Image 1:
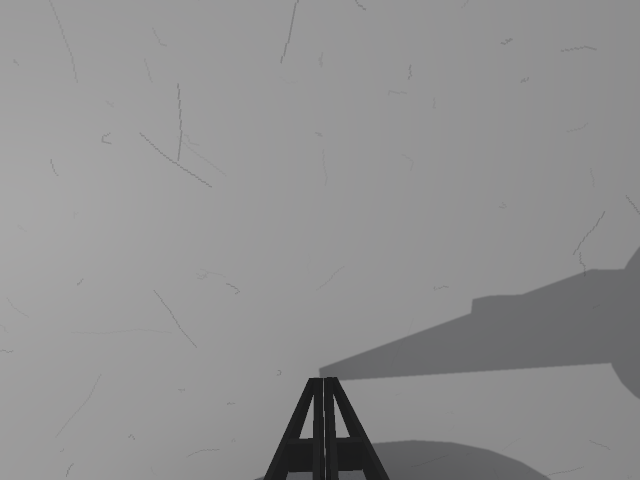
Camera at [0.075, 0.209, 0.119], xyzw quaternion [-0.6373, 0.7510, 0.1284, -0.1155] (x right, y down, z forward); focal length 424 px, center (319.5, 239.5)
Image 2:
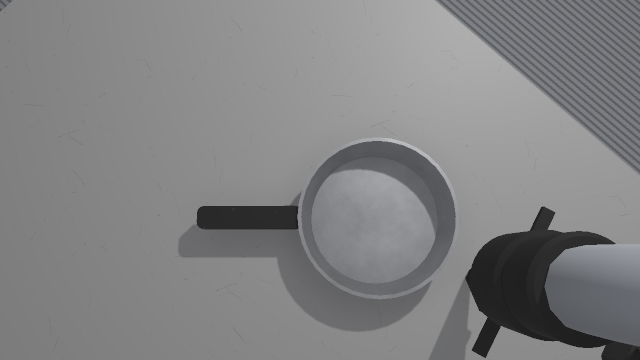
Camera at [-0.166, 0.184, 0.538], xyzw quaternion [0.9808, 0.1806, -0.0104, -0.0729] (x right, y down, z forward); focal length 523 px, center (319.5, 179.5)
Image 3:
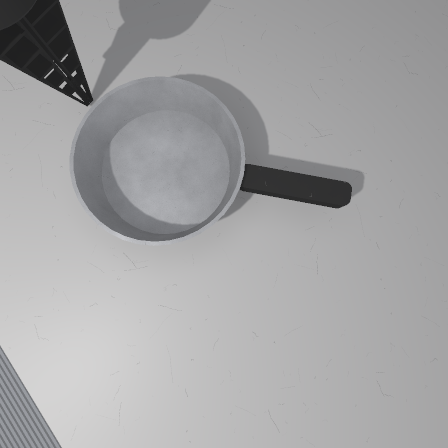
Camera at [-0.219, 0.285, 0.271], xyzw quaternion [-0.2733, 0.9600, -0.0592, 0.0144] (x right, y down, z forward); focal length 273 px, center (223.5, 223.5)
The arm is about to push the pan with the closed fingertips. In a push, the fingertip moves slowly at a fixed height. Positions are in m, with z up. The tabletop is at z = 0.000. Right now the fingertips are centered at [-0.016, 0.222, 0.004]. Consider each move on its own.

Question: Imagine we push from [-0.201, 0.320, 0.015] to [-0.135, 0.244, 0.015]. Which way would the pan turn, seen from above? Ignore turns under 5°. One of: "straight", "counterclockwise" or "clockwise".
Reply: straight

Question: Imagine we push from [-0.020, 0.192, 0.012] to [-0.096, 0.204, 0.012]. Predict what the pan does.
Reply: It slides, and turns clockwise by about 5° (seen from above).

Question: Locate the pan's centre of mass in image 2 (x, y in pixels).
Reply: [368, 218]

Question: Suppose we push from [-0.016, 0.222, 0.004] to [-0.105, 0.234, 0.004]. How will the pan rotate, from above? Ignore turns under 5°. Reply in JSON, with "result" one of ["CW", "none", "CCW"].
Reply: {"result": "none"}

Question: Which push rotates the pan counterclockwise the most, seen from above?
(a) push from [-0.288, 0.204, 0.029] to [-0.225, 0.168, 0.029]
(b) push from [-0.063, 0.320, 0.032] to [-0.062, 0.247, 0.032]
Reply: (a)

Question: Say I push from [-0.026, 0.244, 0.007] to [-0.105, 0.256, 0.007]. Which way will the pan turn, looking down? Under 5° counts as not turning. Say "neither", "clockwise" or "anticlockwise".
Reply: anticlockwise
